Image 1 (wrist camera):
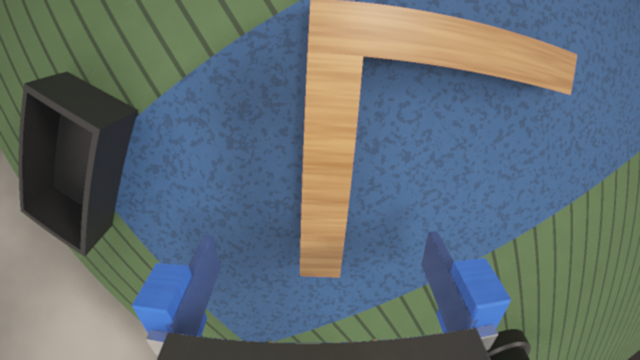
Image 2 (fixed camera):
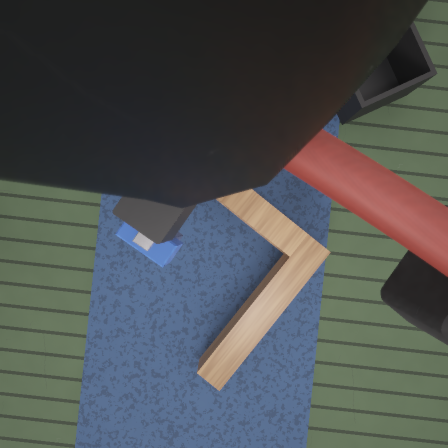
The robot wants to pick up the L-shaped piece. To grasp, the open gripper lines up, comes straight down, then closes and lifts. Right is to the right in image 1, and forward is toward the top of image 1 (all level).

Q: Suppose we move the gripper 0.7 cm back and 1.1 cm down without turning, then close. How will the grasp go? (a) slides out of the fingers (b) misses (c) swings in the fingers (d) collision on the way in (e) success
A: b

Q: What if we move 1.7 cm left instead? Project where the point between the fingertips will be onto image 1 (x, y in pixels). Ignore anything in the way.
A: [287, 252]

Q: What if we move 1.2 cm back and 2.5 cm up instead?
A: [321, 306]

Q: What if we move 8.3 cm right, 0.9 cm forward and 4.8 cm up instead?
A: [518, 294]

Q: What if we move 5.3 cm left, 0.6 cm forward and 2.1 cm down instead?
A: [226, 218]

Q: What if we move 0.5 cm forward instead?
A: [320, 244]
